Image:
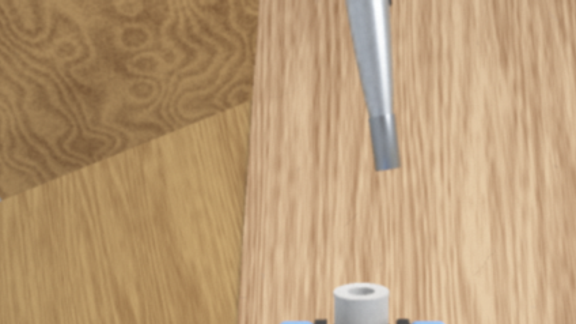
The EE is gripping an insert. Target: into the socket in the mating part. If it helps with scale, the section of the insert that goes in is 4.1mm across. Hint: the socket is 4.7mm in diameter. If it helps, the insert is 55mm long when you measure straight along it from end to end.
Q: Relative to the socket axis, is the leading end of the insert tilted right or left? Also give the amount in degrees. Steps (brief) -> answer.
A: Leading end at (388, 169)
20 mm back along its center line: (370, 26)
If it were straight, that would be at (389, 23)
The difference has a component of 19.3 px left
At about 7.04 px/mm, that's 19.3 / 7.04 = 2.7 mm
Its tail end leans asin(2.7 / 20) = 8° that way, so its leading end points right
=> 8 degrees right
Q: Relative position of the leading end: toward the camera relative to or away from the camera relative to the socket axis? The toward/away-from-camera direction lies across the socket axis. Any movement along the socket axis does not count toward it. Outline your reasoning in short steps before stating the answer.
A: Leading end at (388, 169), socket at (361, 291)
Gap along the axis ≈ 20.2 mm
Pushed straight in, it lands at (386, 296)
Its miss has a component of 5.5 px toward the camera
Scale that way ≈ 1.84 px/mm
Offset = 5.5 / 1.84 = 3.0 mm
=> Toward
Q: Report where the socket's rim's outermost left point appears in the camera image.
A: (347, 291)
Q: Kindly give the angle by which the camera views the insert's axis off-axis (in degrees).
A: 88
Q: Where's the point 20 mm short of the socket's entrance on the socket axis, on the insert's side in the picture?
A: (360, 168)
